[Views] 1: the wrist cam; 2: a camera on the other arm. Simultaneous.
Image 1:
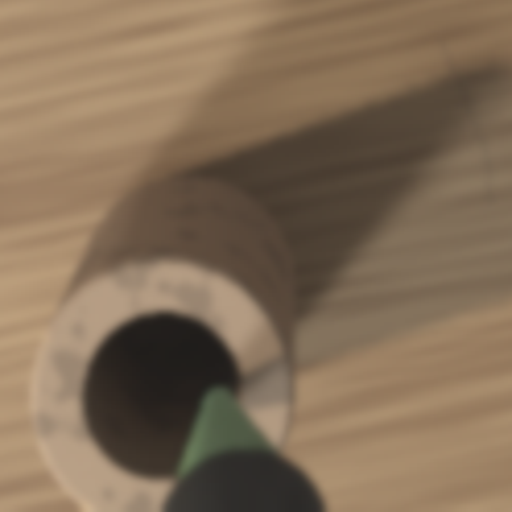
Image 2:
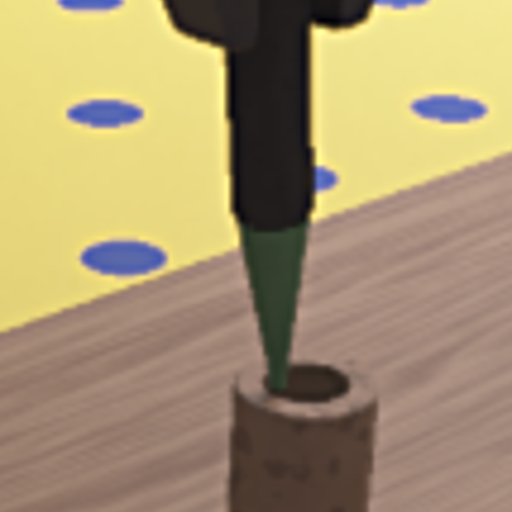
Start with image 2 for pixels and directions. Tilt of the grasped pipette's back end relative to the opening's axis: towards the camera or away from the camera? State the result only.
towards
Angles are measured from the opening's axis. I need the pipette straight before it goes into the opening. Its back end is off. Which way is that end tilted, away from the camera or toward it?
Toward the camera.
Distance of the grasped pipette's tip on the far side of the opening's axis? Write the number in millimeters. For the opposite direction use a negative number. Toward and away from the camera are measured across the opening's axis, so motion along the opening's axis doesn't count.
-2
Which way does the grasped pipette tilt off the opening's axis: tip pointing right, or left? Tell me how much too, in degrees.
5° right
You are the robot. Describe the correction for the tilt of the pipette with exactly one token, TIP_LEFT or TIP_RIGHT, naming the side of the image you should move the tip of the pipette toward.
TIP_LEFT
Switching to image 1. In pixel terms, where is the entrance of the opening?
(162, 395)
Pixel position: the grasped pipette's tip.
(219, 401)
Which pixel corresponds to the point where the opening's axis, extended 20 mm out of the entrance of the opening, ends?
(141, 490)
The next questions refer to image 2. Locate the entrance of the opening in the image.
(306, 382)
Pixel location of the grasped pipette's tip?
(278, 386)
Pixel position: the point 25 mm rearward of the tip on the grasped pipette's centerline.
(273, 221)
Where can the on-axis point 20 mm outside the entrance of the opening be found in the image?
(316, 249)
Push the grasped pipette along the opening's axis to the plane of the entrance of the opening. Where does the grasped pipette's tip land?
(278, 388)
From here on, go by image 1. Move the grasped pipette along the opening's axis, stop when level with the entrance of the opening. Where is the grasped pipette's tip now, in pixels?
(219, 400)
